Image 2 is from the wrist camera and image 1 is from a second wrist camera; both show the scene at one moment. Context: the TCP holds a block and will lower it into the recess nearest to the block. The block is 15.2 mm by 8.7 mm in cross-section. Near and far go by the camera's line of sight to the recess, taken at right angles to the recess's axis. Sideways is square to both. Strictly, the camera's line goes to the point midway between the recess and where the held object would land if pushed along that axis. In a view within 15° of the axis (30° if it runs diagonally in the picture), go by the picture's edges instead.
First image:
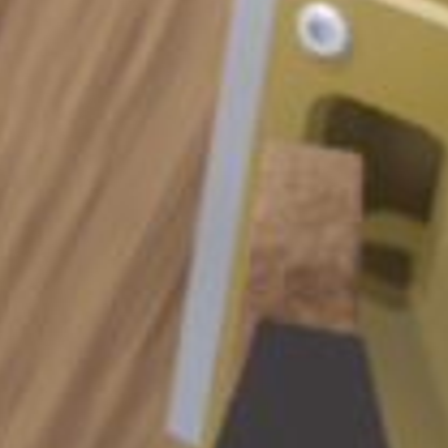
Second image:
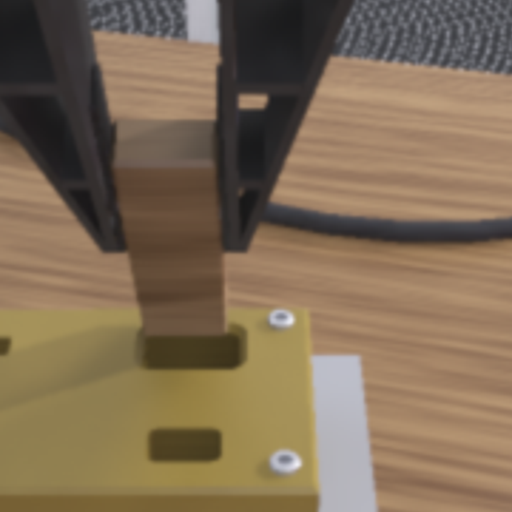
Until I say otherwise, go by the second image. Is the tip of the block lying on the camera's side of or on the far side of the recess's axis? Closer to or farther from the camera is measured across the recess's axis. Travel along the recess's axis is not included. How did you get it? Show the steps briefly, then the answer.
The second image: tip at (185, 317), recess at (191, 345)
The first image: tip at (303, 207), recess at (367, 203)
Let g be the gap along the axis, d the offset away from the second image's camera, and s the offset to the right in the second image
s ≈ -0.6 mm
In the second image it looks 5.1 mm out along the axis: 0.8 g + 0.6 d = 5.1
In the first image it looks -4.5 mm across the axis (right is positive): -0.94 d - 0.35 s = -4.5
Solving: g = 2.6 mm, d = 5.0 mm
Final answer: far side
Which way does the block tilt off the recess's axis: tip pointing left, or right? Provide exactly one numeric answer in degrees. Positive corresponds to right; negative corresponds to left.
2
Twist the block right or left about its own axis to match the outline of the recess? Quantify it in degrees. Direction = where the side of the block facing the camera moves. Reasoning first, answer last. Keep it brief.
Across its tip, its midline runs from (149, 317) to (222, 317)
Matched to the recess, that would run from (149, 317) to (222, 317)
So it's rolled about 0°
Final answer: 0°
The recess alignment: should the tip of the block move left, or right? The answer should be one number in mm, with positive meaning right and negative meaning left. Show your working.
Tip at (185, 317), recess at (191, 345)
Gap along the axis ≈ 2.7 mm
Pushed straight in, it lands at (186, 329)
Its miss has a component of 3.5 px left
Scale that way ≈ 5.45 px/mm
Offset = 3.5 / 5.45 = 0.6 mm
Final answer: 0.6
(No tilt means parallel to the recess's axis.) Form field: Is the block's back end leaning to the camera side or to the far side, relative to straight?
The back end leans 21° to the camera side.
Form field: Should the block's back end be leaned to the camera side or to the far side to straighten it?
The back end should be leaned 21° to the far side.
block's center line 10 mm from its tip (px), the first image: (295, 293)
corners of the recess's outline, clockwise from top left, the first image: (325, 99), (443, 149), (408, 306), (296, 253)
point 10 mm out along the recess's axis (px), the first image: (322, 275)
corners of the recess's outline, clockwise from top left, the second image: (144, 327), (240, 326), (239, 365), (140, 365)
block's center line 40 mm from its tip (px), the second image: (166, 159)
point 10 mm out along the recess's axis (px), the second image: (188, 299)
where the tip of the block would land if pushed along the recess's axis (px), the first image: (315, 190)
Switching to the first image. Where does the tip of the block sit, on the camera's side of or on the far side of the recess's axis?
far side
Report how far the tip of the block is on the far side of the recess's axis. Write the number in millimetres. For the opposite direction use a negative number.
2.5
